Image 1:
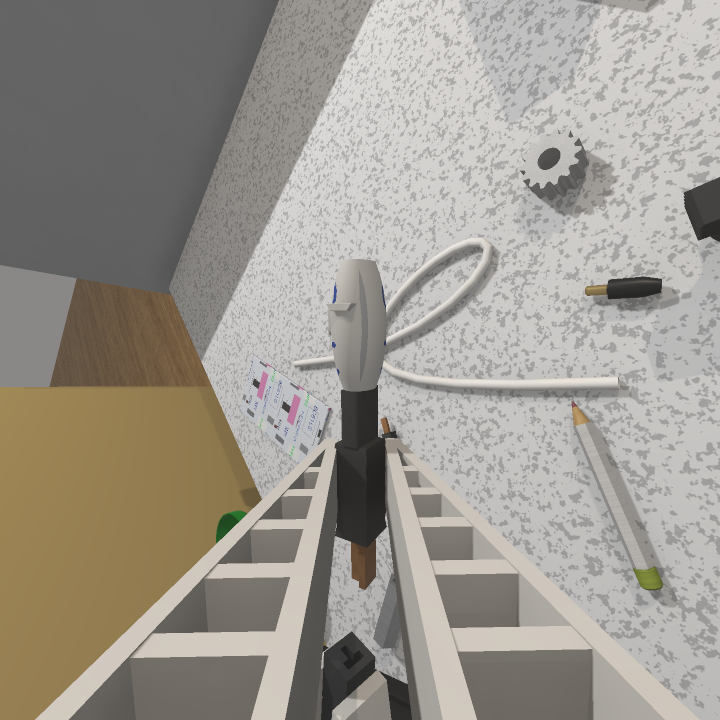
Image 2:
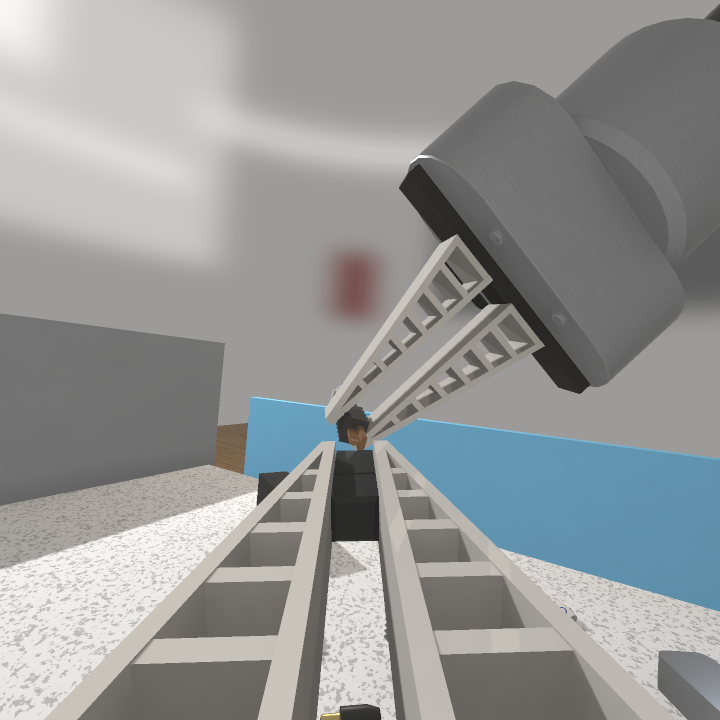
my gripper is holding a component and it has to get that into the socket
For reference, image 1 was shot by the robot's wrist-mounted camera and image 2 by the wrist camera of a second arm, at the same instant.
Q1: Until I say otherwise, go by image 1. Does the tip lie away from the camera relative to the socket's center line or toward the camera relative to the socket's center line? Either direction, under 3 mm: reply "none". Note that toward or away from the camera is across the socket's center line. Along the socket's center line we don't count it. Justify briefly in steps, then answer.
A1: Image 1: tip at (361, 580), socket at (349, 654)
Image 2: tip at (357, 444), socket at (354, 467)
Let g be the gap along the axis, d the offset away from image 1's camera, and s the offset to the right in image 1
s ≈ 1.7 mm
In image 1 it looks 13.4 mm out along the axis: 0.65 g + 0.76 d - 0.01 s = 13.4
In image 2 it looks 6.8 mm out along the axis: 0.39 g - 0.64 d - 0.66 s = 6.8
Solving: g = 20.5 mm, d = 0.1 mm
=> none
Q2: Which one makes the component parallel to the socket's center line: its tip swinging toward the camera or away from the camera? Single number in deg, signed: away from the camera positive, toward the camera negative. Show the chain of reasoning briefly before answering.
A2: If it were straight, the component would be seen about 48° from end-on
It's seen about 52° from end-on
Its rear end leans 52 - 48 = 4° away from the camera, so its tip points toward the camera
=> 4
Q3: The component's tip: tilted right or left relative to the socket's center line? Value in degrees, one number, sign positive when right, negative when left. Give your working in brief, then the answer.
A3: Tip at (361, 580)
50 mm back along its center line: (359, 363)
If it were straight, that would be at (375, 367)
The difference has a component of 16.1 px left
At about 4.83 px/mm, that's 16.1 / 4.83 = 3.3 mm
Its rear end leans asin(3.3 / 50) = 4° that way, so its tip points right
=> 4
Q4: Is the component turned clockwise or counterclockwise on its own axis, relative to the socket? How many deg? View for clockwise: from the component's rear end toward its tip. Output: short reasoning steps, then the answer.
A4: Across its tip, its midline runs from (353, 576) to (370, 584)
Matched to the socket, that would run from (355, 574) to (368, 585)
So it's rolled about 16° counterclockwise
=> counterclockwise, 16°
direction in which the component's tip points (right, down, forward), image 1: [0.01, 0.99, 0.13]
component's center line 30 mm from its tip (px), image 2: (349, 416)
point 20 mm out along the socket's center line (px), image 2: (354, 440)
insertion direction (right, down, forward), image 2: [0.03, 0.12, -0.99]
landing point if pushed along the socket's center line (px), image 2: (358, 472)
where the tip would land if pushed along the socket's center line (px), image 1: (357, 654)
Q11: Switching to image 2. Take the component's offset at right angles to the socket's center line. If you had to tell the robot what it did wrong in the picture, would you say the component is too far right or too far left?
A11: I'd say it's too far right.
